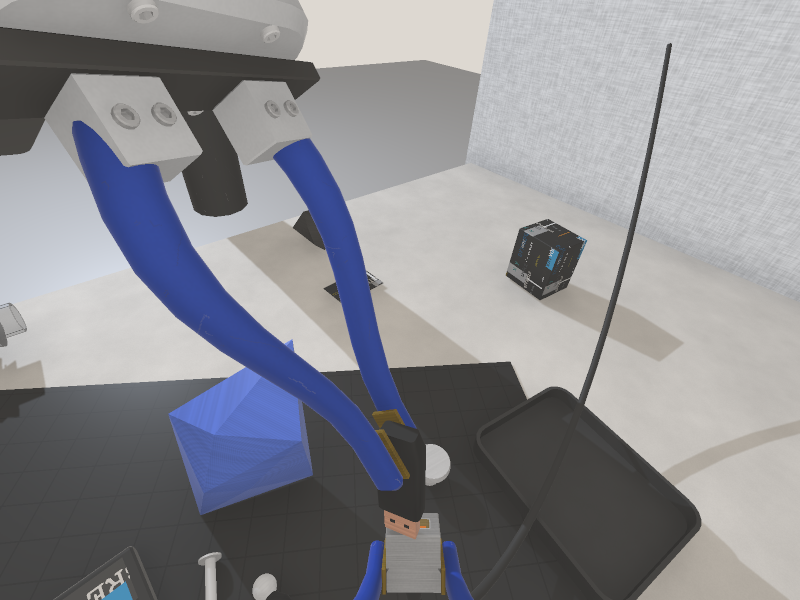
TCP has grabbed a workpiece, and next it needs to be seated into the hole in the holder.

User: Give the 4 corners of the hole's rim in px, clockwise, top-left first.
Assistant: [396, 519], [429, 519], [429, 528], [396, 528]

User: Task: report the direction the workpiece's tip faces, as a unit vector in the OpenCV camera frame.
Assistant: [0.02, 0.89, 0.46]

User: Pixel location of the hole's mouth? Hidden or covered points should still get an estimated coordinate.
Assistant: [412, 523]

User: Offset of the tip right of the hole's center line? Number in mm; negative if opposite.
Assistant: -4

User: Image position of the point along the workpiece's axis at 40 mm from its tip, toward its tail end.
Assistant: [399, 449]

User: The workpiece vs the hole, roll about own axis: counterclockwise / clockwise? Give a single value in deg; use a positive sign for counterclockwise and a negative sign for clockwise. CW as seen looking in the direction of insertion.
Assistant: -23

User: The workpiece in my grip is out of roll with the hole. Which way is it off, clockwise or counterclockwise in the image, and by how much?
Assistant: Clockwise, by 23°.

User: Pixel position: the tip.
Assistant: [402, 527]

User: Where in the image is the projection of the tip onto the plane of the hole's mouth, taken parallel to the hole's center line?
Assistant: [402, 531]

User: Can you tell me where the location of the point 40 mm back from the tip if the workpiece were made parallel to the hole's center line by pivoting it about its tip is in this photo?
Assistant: [400, 423]

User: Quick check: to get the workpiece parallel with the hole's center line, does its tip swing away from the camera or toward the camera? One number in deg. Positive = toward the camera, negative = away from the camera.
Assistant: 20

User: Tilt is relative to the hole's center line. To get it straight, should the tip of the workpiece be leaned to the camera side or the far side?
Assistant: Lean it 20° to the camera side.

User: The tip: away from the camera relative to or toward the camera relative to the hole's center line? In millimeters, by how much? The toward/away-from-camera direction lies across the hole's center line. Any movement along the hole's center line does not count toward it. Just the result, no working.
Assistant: Toward, 4 mm

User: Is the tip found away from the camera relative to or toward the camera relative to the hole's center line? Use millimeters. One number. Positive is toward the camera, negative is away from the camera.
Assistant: 4

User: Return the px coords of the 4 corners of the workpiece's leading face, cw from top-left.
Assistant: [389, 516], [420, 528], [415, 540], [384, 527]
